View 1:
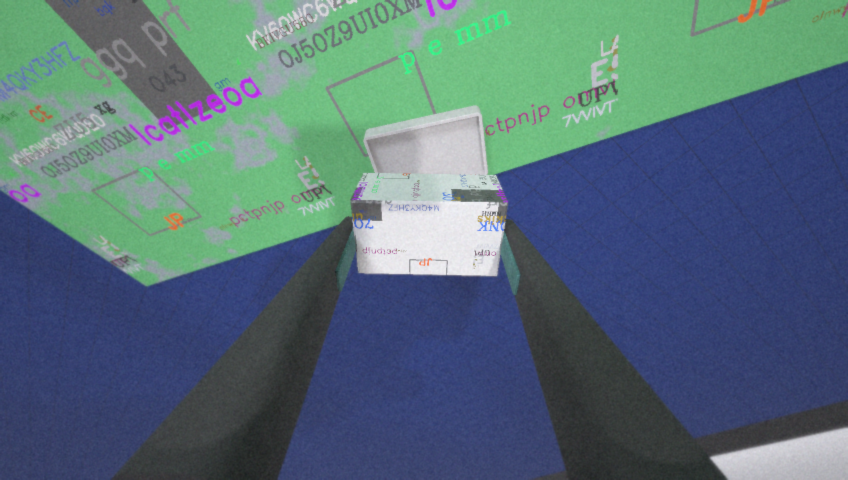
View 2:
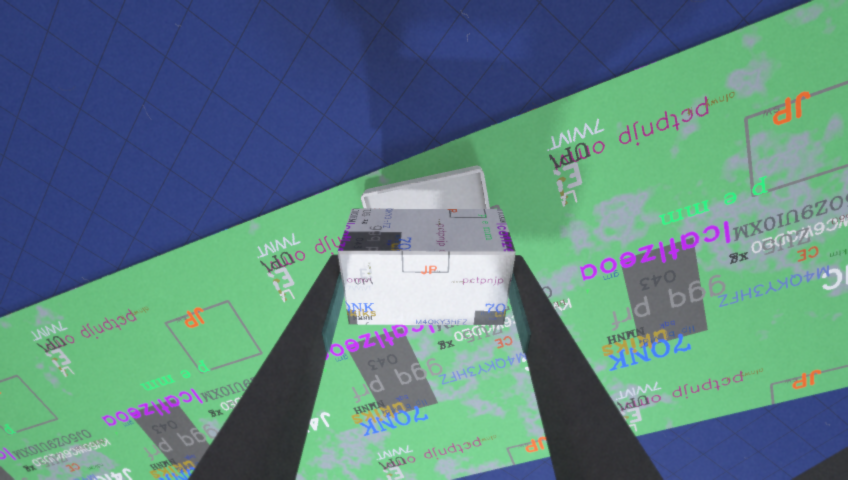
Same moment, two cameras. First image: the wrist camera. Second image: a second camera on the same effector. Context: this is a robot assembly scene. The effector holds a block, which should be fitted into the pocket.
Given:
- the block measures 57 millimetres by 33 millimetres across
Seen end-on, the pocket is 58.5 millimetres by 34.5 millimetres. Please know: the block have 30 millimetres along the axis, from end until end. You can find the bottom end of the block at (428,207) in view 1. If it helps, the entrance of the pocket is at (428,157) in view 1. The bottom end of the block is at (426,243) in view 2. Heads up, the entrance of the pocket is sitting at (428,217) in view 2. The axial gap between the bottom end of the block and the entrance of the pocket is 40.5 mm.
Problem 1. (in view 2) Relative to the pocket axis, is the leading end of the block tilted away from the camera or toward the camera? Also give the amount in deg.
toward, 12 degrees

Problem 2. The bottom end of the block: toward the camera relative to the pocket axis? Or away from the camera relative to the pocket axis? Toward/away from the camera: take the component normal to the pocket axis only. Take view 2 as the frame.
toward

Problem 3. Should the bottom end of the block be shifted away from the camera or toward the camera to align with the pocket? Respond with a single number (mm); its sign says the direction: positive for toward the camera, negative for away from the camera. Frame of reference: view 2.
-2

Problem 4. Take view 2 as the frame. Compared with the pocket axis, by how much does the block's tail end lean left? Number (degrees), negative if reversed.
-3

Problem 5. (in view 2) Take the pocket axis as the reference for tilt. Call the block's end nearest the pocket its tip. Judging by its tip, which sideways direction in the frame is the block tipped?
Left

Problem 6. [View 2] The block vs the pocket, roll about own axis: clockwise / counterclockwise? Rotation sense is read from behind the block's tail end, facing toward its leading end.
clockwise

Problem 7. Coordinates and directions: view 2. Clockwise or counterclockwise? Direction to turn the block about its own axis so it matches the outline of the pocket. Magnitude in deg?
counterclockwise, 13 degrees
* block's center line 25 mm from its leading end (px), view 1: (428,235)
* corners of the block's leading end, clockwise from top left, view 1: (365,173), (493,176), (485,238), (371,235)
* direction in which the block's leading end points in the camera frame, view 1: [0.02, -0.52, 0.85]
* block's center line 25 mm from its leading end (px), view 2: (426,283)
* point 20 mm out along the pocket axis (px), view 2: (427,231)
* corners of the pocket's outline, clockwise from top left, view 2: (363,197), (480,172), (491,237), (381,259)
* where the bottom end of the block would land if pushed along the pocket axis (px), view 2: (429,213)
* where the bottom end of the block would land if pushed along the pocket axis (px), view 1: (427,161)

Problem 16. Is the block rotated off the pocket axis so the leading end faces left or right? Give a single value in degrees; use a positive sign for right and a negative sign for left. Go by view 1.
1
